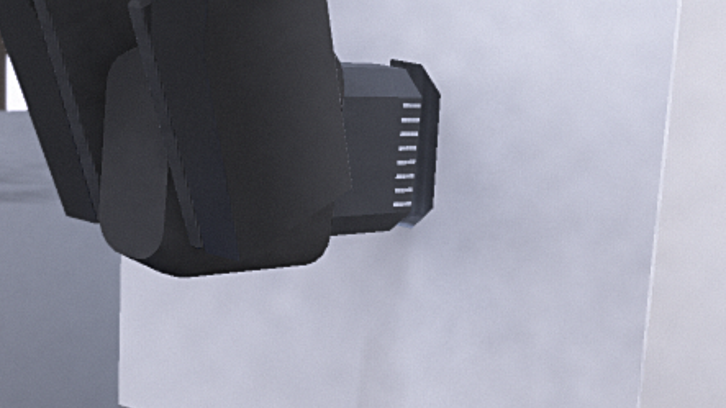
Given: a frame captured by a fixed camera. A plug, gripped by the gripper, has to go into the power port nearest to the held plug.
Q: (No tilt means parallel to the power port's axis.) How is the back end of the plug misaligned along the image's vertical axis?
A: Tilted up
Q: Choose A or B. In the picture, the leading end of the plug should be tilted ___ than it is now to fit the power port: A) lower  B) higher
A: B
